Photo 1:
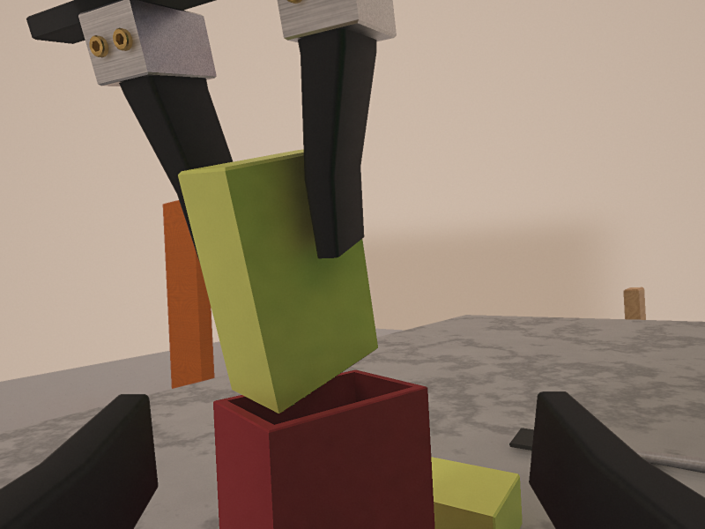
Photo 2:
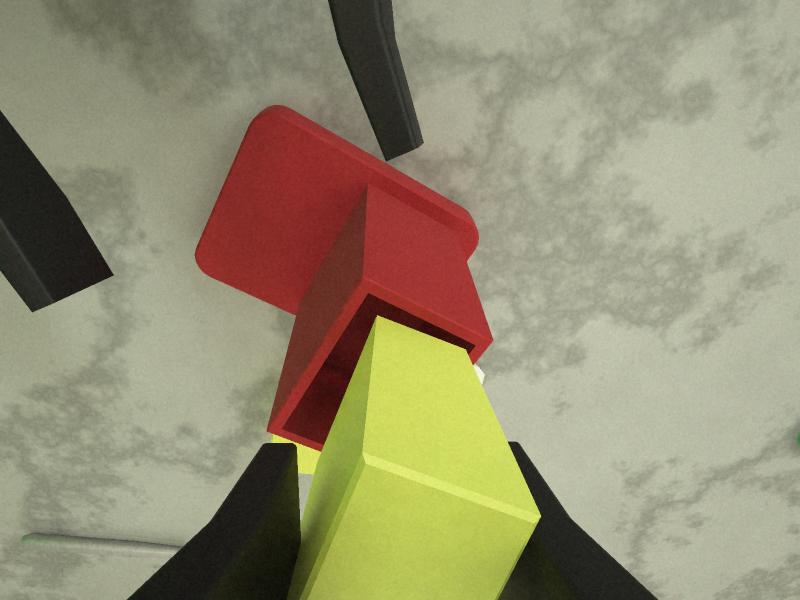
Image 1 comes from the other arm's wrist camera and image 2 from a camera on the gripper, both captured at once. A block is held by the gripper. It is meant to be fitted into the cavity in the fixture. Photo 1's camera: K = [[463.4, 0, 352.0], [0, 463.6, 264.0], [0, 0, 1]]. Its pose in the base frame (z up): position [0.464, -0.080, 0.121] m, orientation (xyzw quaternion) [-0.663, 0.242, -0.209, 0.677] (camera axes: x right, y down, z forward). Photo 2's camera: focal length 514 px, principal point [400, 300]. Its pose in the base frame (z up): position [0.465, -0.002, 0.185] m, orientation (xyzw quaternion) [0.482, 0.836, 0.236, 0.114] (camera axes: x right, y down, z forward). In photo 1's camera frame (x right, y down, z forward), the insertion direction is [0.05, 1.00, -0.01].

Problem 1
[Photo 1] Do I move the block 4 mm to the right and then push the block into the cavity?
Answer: No. Tilt the block's back end 7.1° to the right and 16.2° further from the camera, pivoting on its tip. Twist it 8.1° clockwise, as seen from its back end. Then make that move, and guide it straight in.
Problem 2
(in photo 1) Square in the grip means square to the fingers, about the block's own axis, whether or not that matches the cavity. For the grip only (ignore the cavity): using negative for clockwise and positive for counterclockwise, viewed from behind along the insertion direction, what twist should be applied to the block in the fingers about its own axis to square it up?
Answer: 21.9°
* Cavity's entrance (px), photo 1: [321, 393]
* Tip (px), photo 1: [308, 369]
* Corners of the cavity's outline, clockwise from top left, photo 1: [227, 400], [354, 372], [413, 386], [274, 424]
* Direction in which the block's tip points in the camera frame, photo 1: [0.15, 0.95, 0.28]
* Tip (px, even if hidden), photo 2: [389, 405]
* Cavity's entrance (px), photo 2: [374, 389]
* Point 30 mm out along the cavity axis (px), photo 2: [373, 483]
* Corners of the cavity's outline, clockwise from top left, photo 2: [368, 292], [476, 345], [379, 466], [281, 429]
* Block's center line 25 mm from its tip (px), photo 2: [389, 458]
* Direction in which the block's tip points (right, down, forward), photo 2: [-0.02, -0.22, 0.98]
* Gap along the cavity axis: 7 mm
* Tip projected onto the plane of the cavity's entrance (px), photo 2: [389, 386]
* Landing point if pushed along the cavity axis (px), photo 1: [309, 393]
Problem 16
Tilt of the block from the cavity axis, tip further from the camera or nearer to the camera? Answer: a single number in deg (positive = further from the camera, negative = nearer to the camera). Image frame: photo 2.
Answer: 17.6
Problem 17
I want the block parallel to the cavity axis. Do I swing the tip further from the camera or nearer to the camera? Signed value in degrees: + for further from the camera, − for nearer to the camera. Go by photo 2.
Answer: -17.6
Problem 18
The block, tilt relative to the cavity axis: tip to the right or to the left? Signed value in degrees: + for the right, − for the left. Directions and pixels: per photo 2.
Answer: 1.2
